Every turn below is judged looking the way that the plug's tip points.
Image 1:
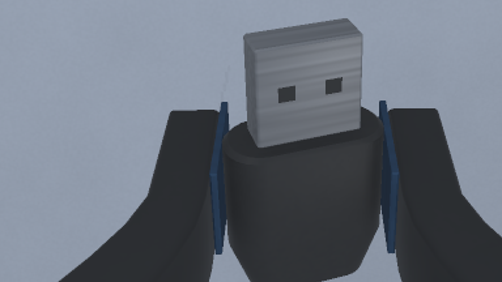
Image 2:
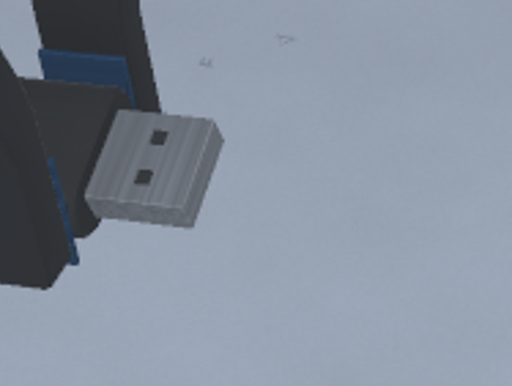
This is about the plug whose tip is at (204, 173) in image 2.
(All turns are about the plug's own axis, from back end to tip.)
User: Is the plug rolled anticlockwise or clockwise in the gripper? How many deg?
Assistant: clockwise, 19°
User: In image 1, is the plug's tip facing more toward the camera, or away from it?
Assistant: toward
